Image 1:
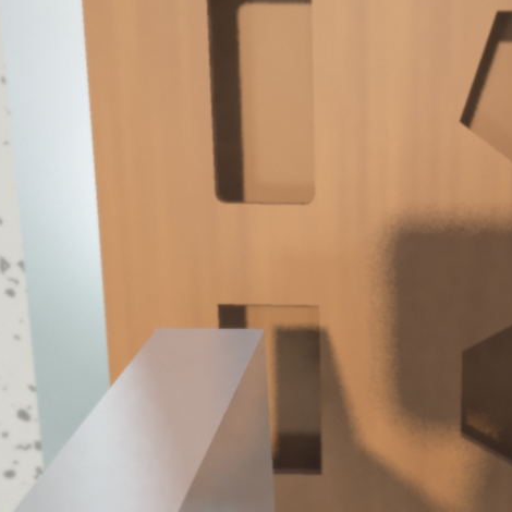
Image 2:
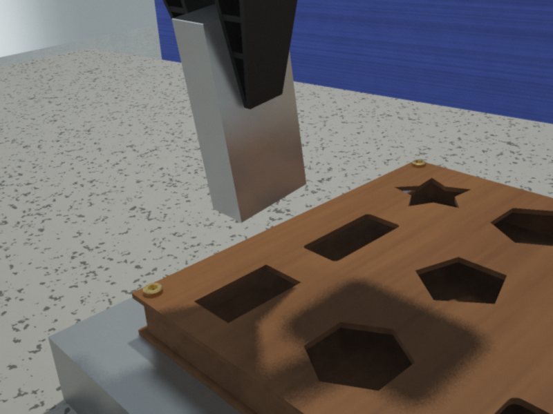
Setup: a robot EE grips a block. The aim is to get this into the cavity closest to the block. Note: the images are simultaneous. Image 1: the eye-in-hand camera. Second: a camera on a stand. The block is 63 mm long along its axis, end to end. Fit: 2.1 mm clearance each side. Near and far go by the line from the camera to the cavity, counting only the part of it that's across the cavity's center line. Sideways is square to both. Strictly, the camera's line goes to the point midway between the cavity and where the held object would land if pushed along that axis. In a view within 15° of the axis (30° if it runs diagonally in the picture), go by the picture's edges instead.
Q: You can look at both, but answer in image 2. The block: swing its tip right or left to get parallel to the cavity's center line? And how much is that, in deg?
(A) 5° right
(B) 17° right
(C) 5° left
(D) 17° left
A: C
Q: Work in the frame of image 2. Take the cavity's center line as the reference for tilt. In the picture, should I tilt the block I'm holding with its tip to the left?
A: Yes
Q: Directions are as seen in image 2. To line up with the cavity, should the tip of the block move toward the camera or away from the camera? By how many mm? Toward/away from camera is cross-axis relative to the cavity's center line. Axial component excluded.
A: Toward, 5.4 mm
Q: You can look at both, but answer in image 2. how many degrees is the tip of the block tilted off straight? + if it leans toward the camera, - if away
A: -5°
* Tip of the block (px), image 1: (219, 422)
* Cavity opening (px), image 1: (271, 391)
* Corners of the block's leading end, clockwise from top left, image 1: (158, 327), (264, 328), (275, 509), (177, 508)
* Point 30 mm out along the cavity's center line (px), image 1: (228, 466)
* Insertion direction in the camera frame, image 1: [0.01, -0.20, 0.98]
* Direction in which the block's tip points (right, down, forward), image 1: [0.00, -0.32, 0.95]
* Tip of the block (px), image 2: (260, 196)
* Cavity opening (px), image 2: (248, 291)
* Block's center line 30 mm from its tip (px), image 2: (246, 113)
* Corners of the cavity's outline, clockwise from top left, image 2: (193, 301), (266, 264), (301, 282), (228, 323)
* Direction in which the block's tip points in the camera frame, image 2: [0.13, 0.85, 0.52]
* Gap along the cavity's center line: 33.5 mm
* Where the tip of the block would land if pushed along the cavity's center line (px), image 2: (266, 282)
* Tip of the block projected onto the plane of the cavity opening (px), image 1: (269, 347)
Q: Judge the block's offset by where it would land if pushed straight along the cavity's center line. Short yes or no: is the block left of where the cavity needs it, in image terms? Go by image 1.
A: Yes
